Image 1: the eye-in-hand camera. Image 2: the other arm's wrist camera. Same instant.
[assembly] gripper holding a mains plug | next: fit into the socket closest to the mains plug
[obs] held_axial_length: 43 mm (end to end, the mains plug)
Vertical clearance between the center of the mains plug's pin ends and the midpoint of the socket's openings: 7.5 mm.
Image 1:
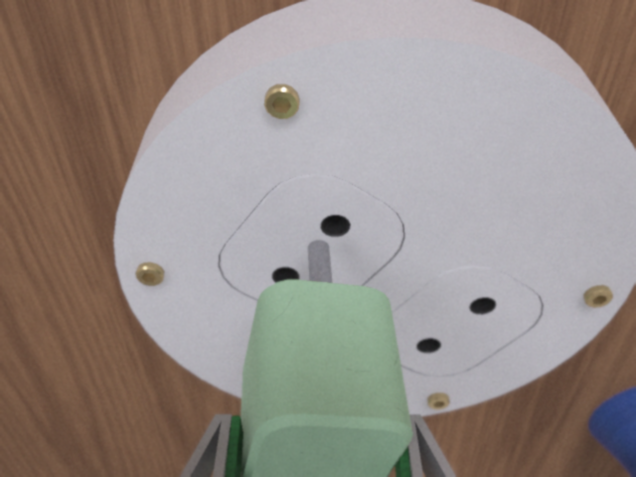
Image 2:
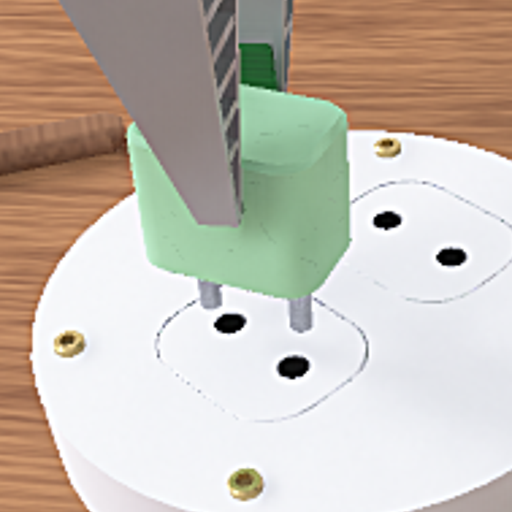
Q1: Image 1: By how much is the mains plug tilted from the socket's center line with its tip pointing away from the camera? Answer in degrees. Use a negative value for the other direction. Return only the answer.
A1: -2
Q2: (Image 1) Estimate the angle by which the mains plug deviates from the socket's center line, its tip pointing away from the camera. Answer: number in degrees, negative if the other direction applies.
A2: -2
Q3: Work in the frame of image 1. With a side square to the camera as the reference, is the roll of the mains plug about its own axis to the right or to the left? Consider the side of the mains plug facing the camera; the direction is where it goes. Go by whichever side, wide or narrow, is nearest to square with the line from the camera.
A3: right
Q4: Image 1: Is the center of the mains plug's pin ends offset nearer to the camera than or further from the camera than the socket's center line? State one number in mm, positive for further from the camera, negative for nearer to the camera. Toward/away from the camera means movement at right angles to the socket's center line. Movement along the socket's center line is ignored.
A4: 0
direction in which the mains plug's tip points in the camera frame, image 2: [0.01, 0.76, 0.65]
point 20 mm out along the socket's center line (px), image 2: (247, 265)
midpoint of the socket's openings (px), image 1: (309, 252)
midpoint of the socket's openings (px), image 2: (261, 344)
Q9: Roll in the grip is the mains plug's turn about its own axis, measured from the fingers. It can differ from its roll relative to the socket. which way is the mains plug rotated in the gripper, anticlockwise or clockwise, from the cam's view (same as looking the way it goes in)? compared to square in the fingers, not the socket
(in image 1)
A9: clockwise
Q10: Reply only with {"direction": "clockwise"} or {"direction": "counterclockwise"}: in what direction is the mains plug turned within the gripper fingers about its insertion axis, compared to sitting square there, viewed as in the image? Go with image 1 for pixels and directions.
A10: {"direction": "clockwise"}
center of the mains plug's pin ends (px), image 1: (309, 276)
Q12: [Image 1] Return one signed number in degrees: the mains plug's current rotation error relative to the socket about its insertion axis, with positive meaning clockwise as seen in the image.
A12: -24
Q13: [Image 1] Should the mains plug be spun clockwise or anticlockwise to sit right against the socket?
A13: clockwise
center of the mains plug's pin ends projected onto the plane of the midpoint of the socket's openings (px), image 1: (309, 252)
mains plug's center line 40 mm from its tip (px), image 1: (319, 458)
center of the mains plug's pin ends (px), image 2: (256, 316)
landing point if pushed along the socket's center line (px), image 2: (261, 344)
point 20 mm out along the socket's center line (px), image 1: (308, 323)
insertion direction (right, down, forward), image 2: [0.07, 0.73, 0.68]
